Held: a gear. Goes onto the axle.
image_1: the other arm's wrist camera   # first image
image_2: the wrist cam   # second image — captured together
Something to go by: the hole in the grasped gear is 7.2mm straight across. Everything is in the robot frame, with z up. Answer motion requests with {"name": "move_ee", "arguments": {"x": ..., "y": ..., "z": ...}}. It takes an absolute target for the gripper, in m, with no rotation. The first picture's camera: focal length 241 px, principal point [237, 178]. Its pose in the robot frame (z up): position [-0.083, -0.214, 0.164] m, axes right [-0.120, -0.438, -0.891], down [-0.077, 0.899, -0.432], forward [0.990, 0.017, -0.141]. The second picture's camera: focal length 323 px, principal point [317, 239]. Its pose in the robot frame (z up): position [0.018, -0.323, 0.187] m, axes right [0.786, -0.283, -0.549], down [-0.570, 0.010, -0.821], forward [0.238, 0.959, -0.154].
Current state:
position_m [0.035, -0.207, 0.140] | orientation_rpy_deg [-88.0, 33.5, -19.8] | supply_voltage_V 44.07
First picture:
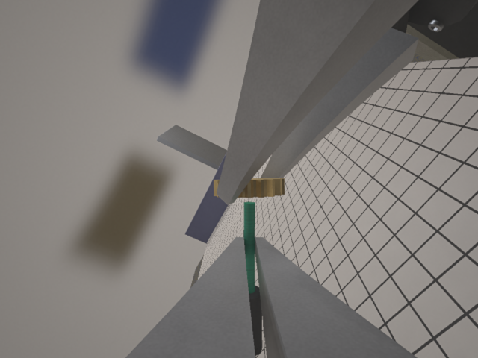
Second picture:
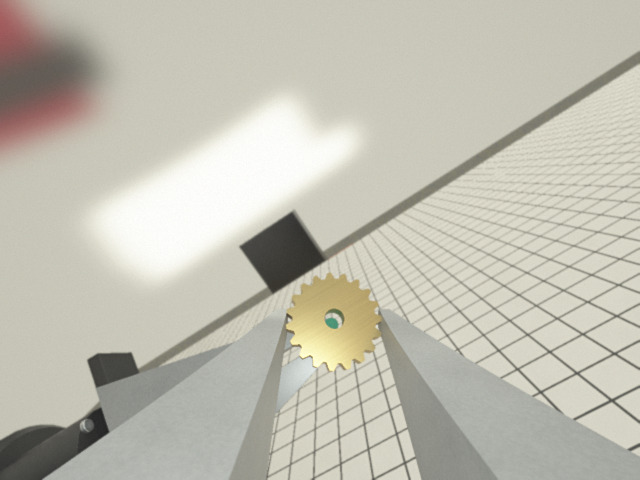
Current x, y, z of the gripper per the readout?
[0.035, -0.207, 0.140]
